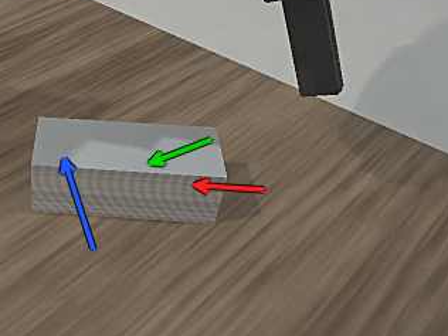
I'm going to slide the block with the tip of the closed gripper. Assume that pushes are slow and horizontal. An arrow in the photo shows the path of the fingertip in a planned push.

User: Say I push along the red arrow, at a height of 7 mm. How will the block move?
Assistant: It slides along with almost no turn.
